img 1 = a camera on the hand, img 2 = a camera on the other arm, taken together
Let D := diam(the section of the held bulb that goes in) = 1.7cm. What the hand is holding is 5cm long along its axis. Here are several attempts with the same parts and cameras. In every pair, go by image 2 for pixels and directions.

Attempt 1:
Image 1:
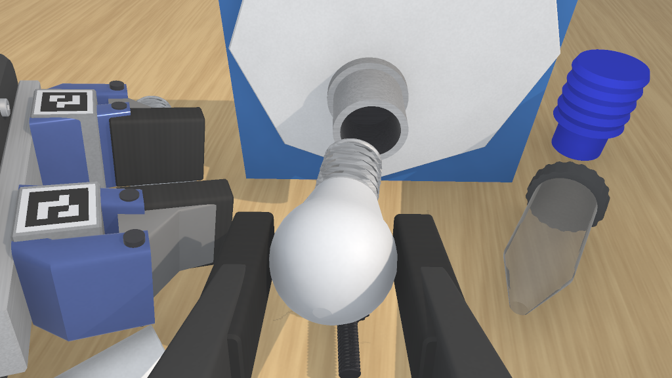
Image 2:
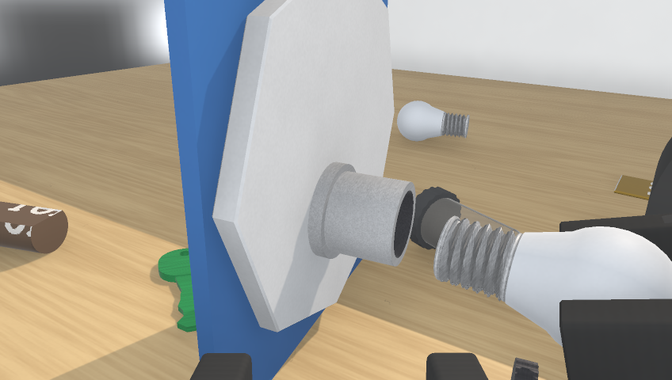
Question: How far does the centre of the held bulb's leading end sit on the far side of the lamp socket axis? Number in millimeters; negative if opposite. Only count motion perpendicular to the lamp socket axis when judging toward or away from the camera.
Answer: -4.2
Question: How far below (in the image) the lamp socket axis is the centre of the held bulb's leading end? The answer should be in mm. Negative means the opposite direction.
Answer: 3.6
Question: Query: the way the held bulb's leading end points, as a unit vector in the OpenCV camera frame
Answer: [-0.86, -0.22, 0.47]

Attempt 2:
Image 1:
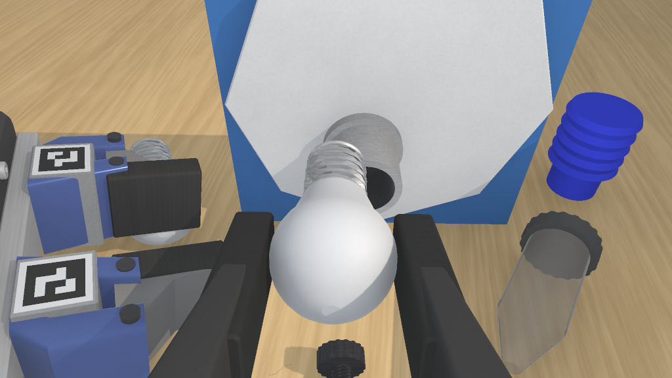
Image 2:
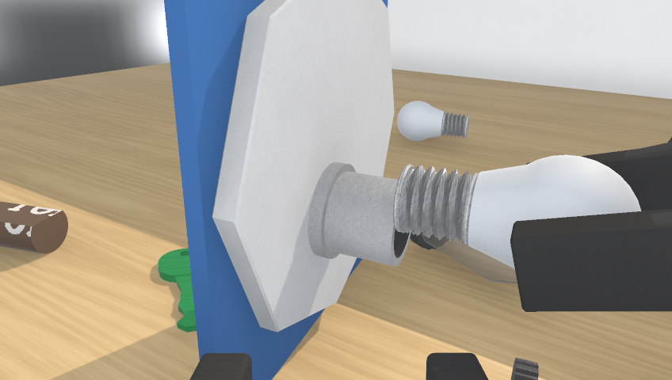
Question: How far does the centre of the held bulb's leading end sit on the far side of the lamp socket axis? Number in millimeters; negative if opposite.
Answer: -12.8
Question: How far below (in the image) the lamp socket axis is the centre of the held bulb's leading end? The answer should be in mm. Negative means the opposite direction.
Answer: -6.4
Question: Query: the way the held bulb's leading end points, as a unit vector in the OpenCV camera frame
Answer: [-0.92, -0.14, 0.37]

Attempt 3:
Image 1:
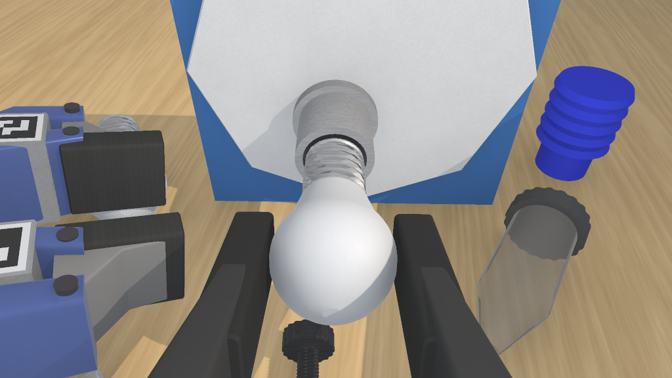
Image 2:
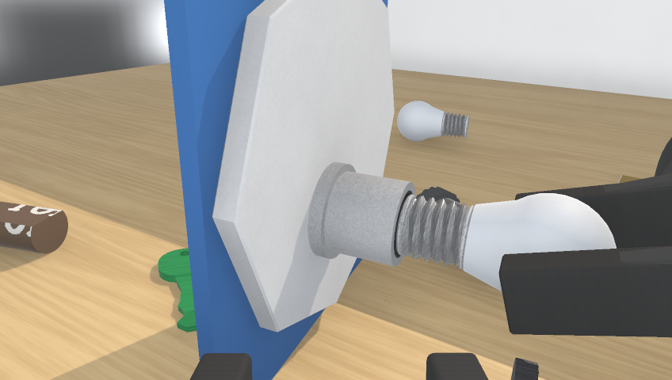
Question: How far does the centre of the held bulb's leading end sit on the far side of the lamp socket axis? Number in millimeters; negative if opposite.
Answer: 0.0
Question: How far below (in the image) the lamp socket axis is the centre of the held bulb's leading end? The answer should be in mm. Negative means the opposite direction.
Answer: 0.0
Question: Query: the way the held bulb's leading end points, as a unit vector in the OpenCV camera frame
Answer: [-0.92, -0.17, 0.35]
